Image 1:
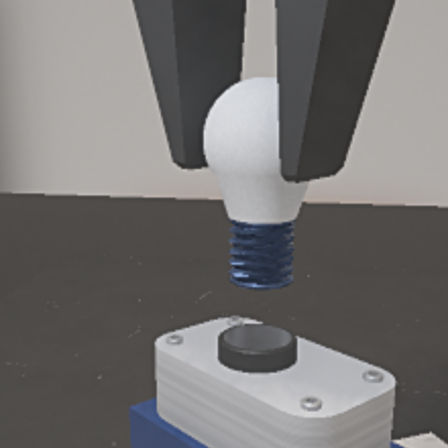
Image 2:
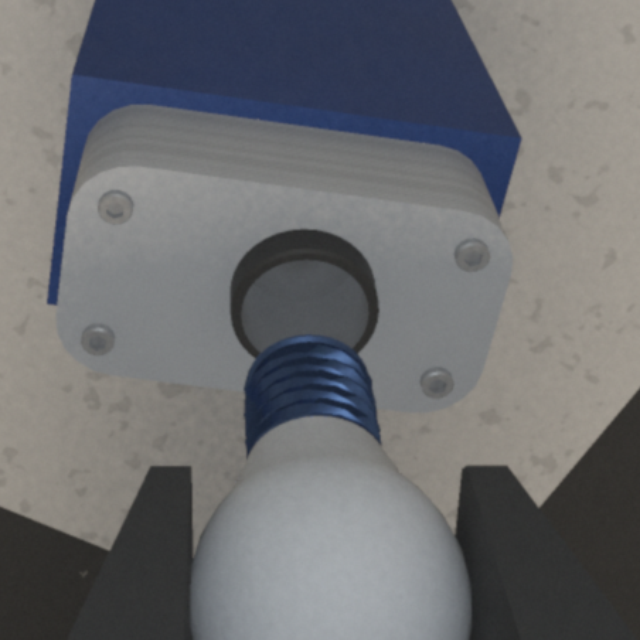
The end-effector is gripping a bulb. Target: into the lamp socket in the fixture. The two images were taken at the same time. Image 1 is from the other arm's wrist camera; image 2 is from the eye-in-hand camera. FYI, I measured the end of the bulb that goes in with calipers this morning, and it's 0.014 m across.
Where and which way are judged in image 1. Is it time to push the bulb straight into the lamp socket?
Yes. It's lined up and straight, so guide it straight in.
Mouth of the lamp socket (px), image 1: (257, 336)
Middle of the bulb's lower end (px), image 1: (260, 281)
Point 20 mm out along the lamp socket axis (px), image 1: (259, 248)
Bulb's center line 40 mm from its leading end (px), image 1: (265, 84)
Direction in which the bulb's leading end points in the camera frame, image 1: [0.00, 0.95, 0.32]
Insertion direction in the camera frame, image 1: [0.00, 0.95, 0.32]
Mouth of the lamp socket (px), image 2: (304, 314)
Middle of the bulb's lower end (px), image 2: (307, 383)
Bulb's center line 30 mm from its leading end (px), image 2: (329, 603)
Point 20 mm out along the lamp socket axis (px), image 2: (316, 425)
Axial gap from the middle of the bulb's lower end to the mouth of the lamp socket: 12.8 mm
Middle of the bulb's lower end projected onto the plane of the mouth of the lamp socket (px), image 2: (301, 315)
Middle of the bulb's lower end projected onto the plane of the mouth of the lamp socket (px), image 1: (259, 337)
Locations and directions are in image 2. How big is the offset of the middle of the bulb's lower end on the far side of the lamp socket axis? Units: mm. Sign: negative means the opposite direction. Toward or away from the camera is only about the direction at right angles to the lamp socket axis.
0.1
